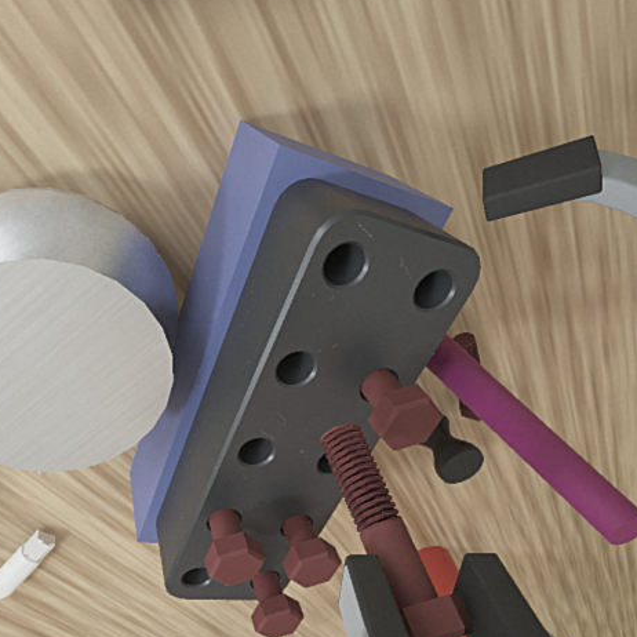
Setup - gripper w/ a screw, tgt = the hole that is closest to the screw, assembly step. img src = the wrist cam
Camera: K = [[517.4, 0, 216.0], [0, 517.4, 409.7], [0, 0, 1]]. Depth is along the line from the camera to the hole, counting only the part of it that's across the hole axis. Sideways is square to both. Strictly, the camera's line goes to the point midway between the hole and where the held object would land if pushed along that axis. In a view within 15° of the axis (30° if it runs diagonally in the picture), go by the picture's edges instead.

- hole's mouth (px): (296, 369)
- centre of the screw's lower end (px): (339, 433)
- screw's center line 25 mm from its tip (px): (375, 516)
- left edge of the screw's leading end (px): (320, 441)
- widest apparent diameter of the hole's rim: 40 px
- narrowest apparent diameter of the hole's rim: 30 px
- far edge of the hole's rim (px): (304, 382)
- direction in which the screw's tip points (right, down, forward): [-0.25, -0.83, 0.50]
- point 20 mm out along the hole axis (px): (318, 406)
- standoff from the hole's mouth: 29 mm
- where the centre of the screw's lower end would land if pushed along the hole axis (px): (304, 377)
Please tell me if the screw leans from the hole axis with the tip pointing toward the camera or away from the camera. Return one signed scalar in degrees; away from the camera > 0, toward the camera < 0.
-20
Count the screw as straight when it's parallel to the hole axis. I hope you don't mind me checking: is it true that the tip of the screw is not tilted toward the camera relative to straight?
No
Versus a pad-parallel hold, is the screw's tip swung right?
no
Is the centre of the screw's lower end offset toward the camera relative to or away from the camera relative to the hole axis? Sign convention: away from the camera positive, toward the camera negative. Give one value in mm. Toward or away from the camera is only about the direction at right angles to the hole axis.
5
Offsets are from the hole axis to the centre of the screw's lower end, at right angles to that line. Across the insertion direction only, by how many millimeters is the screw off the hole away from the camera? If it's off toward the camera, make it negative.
+5 mm
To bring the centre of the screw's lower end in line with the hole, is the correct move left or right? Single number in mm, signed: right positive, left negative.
-1
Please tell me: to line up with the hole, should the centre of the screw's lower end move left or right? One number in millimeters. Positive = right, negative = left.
-1
